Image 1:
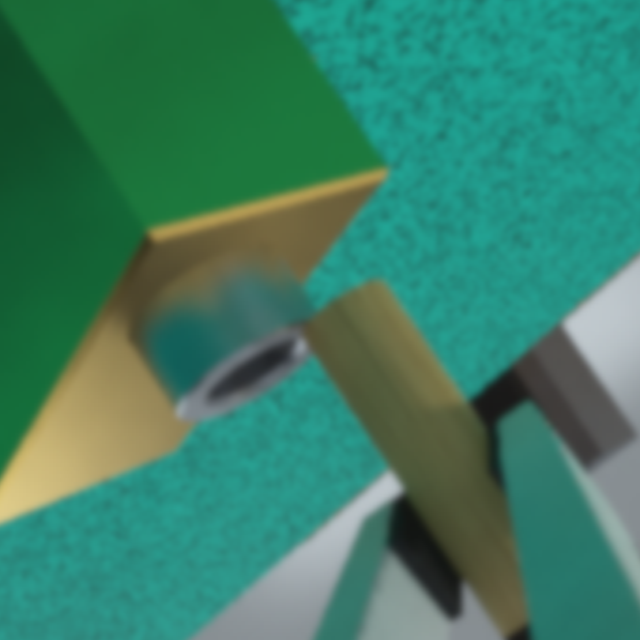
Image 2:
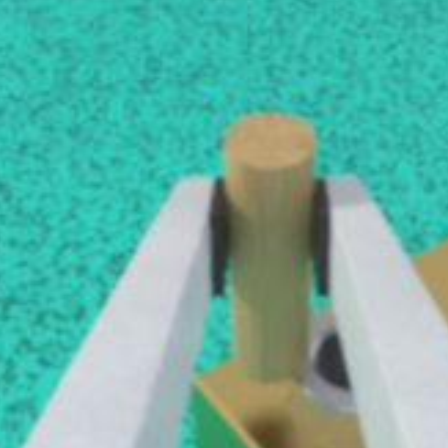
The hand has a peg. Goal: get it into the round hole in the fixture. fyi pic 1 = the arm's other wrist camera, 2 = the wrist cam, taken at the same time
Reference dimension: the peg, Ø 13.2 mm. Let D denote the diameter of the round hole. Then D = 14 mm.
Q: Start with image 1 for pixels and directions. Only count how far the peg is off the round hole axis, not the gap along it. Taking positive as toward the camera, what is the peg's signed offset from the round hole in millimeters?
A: +3.1 mm
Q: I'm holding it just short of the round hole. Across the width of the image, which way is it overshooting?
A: To the right.
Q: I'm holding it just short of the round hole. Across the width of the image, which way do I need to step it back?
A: To the left.
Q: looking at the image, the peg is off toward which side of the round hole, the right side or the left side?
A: the right side
